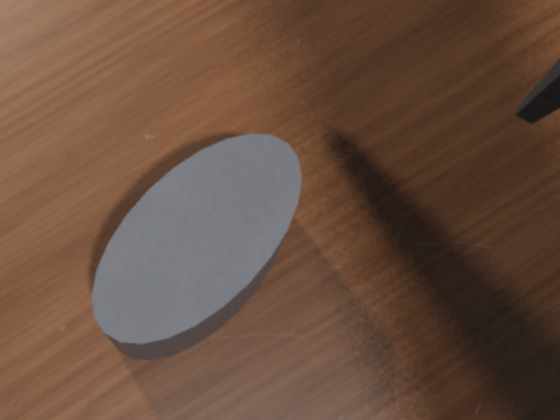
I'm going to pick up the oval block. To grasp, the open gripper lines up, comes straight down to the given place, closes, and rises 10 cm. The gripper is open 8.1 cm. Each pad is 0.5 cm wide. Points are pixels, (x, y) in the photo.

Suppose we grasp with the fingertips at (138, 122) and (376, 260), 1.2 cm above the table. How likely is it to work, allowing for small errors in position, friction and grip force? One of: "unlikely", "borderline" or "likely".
borderline
